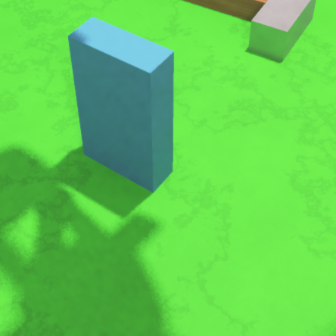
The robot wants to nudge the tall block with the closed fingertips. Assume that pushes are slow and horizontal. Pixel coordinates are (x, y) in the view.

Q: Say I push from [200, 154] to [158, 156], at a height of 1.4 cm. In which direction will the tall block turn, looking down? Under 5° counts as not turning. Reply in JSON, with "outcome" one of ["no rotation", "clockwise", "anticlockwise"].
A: {"outcome": "clockwise"}
